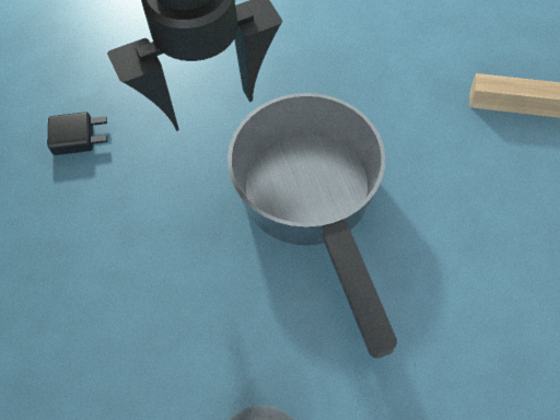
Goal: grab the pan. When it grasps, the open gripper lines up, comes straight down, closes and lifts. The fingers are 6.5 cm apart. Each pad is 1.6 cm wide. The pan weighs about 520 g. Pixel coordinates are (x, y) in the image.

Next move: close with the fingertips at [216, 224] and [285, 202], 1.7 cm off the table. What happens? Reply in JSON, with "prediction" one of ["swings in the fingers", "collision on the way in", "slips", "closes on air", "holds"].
{"prediction": "swings in the fingers"}
